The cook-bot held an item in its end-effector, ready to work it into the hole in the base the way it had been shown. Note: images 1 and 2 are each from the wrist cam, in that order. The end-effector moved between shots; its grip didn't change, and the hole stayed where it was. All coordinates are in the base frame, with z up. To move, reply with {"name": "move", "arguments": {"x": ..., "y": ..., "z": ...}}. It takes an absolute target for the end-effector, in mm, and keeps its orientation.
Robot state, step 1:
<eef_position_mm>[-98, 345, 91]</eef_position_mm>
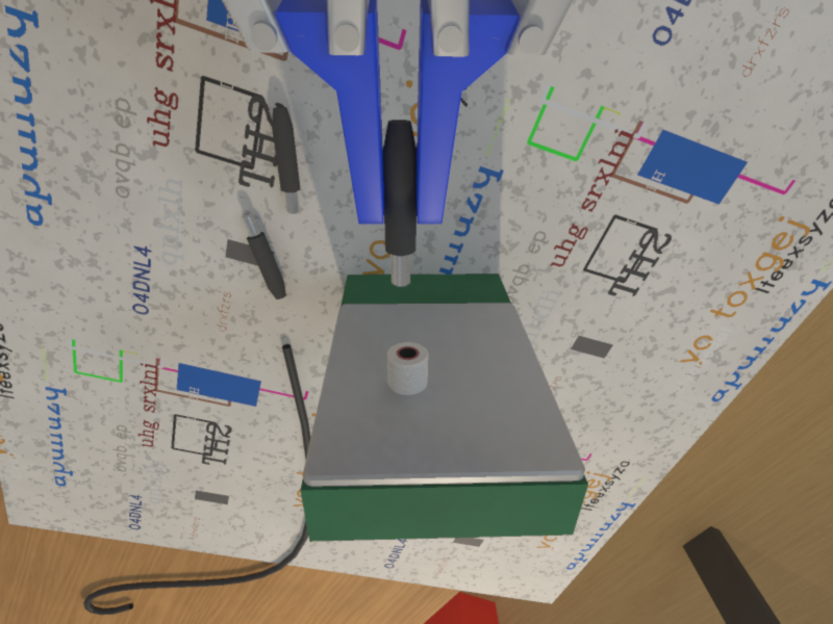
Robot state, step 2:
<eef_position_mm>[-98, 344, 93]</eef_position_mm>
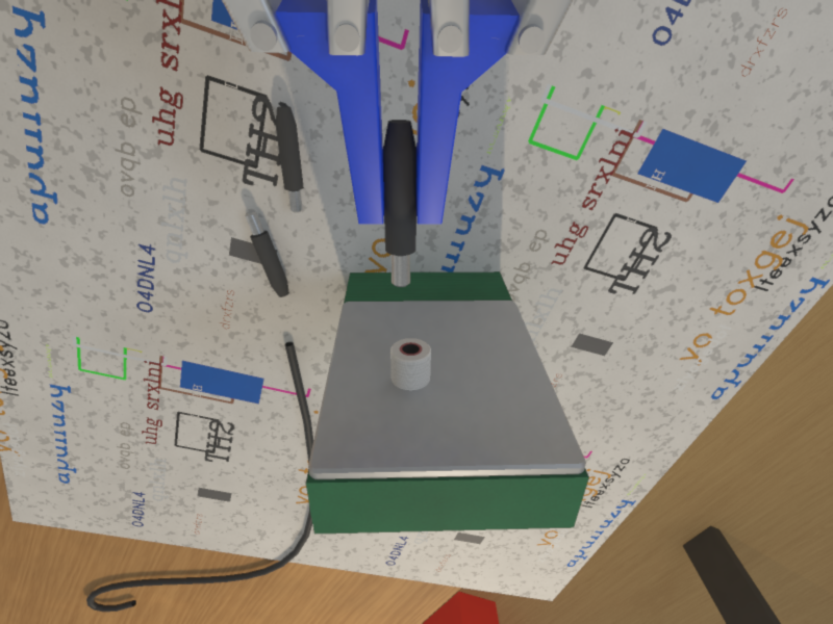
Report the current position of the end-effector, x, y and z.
[-98, 344, 93]
